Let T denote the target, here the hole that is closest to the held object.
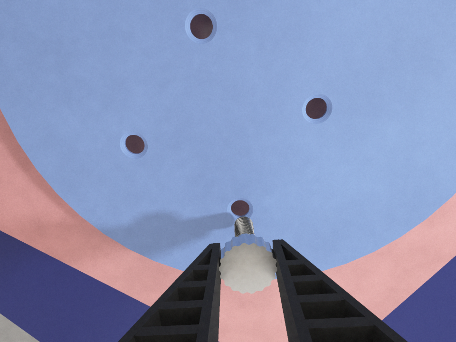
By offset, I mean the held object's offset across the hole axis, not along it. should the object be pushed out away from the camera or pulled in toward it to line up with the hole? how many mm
pulled in toward the camera, 4.2 mm
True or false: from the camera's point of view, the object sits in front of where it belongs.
False
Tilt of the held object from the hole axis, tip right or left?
Left
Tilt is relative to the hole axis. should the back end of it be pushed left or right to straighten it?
left
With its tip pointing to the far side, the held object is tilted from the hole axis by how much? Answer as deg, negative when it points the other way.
4
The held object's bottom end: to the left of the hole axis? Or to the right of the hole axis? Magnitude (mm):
1.6 mm right
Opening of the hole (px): (240, 209)
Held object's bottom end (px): (243, 224)
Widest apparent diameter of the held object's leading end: 18 px
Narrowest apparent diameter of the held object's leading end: 16 px
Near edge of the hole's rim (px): (239, 201)
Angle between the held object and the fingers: 2 deg
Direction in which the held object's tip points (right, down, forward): [0.00, -0.29, 0.96]
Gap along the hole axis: 8.5 mm
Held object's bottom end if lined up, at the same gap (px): (240, 217)
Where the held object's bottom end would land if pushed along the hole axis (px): (243, 216)
